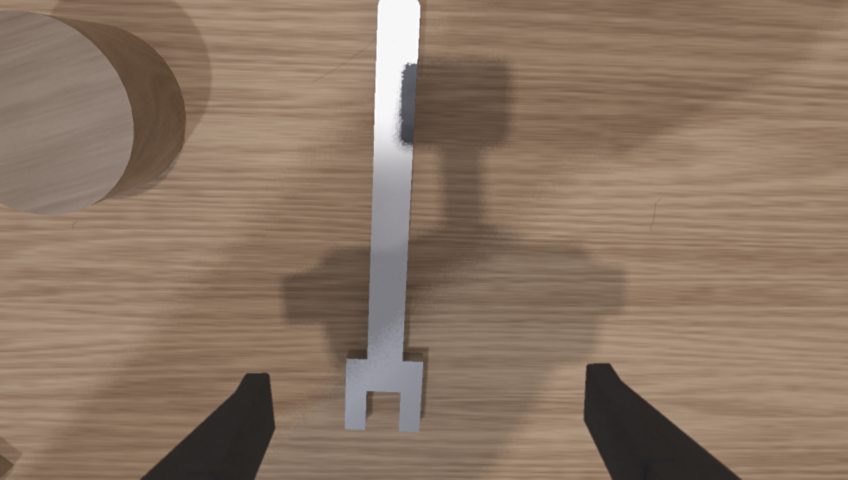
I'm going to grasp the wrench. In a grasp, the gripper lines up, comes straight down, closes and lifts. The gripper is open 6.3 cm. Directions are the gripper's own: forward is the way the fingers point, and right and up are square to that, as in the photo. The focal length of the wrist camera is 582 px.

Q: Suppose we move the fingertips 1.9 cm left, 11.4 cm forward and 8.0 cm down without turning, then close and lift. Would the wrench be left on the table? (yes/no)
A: no

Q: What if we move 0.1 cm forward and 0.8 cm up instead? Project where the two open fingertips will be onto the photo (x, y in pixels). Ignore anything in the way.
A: (271, 364) and (584, 355)
